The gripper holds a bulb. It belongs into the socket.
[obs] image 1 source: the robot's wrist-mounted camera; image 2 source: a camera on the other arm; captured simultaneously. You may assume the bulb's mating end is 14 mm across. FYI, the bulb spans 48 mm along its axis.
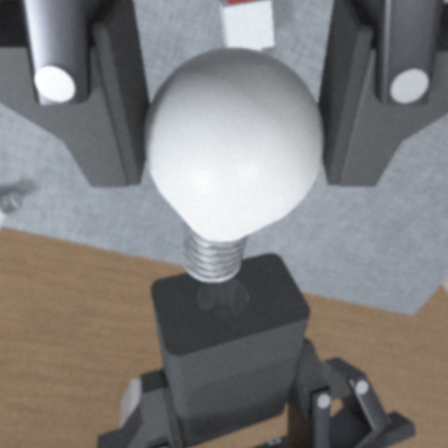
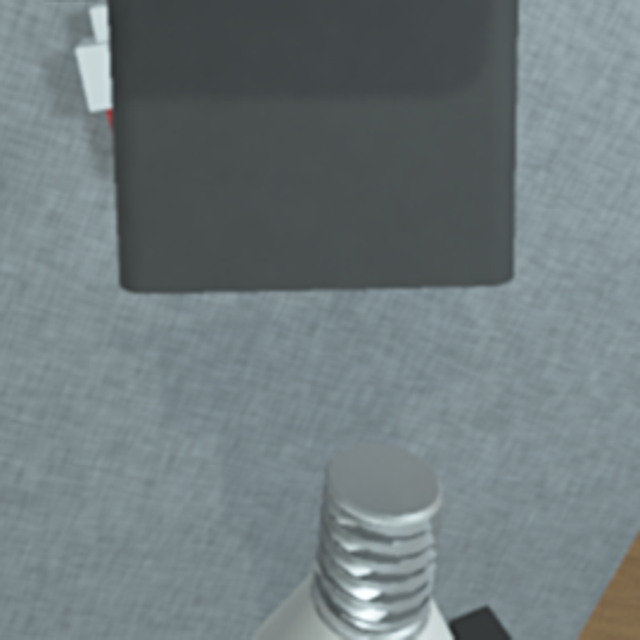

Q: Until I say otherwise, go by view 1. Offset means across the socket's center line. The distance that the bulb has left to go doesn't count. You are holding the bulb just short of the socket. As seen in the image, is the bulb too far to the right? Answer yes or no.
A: No
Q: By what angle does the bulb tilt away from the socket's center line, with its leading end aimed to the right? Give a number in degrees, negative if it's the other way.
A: -8
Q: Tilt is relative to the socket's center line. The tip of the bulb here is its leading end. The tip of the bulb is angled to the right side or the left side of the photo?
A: It is angled to the left side.
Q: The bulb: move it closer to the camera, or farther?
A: Farther
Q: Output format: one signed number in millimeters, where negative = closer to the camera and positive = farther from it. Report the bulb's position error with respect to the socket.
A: -8.9
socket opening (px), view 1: [223, 296]
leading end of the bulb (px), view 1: [211, 259]
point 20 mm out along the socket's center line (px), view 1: [224, 248]
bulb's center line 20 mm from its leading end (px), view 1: [224, 194]
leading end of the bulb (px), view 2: [384, 476]
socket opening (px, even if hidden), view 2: [330, 239]
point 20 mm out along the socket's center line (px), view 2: [332, 394]
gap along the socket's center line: 25.6 mm
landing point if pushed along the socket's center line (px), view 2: [383, 262]
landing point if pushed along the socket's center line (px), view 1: [211, 323]
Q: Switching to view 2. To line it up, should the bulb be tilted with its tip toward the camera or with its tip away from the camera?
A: Tilt it 4° with its tip toward the camera.
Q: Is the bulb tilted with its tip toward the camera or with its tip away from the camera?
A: It's tilted 4° with its tip away from the camera.
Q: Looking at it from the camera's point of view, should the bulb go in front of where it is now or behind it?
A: behind
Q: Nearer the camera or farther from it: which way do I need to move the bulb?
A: Farther from it.
